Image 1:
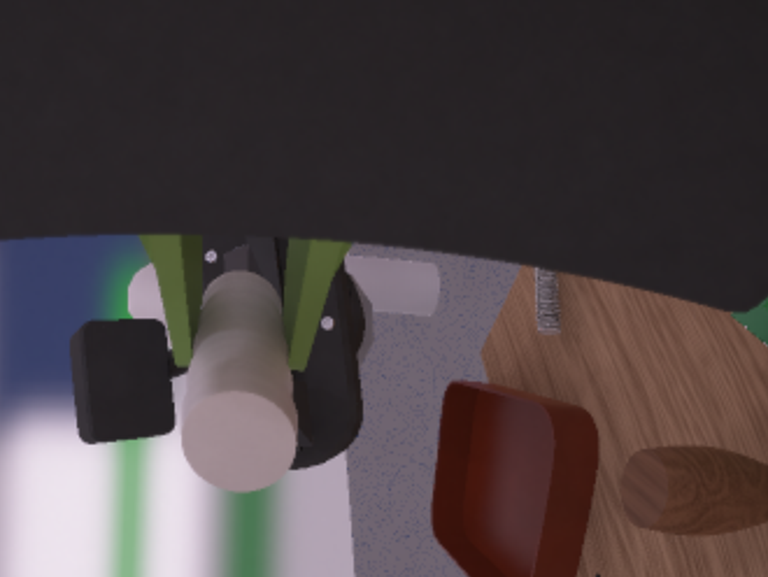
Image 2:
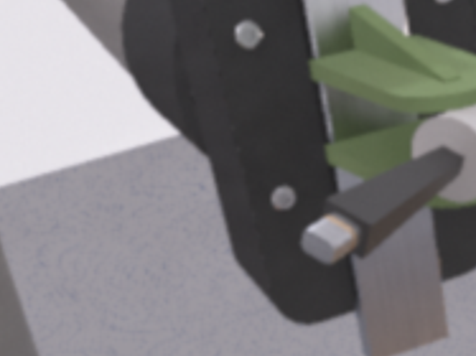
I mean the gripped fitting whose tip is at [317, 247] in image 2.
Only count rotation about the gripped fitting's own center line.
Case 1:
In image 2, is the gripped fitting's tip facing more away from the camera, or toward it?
toward
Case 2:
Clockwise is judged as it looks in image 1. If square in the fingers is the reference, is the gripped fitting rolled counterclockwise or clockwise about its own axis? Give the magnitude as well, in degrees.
counterclockwise, 24.9°
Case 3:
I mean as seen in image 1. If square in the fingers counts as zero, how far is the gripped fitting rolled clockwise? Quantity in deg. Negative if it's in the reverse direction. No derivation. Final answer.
-24.9
